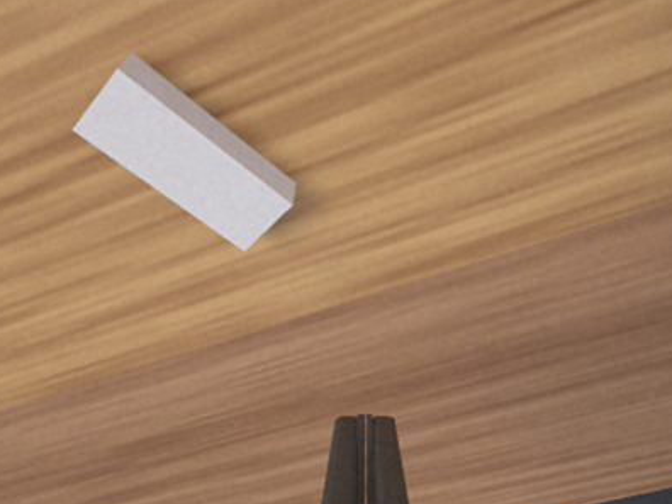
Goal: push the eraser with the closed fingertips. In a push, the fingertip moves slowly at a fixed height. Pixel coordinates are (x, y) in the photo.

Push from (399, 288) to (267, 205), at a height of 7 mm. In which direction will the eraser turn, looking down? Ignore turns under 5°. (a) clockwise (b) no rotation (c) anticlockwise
b

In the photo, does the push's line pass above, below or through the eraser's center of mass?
Through it

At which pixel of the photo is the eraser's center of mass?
(191, 158)

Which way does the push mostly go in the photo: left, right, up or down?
left
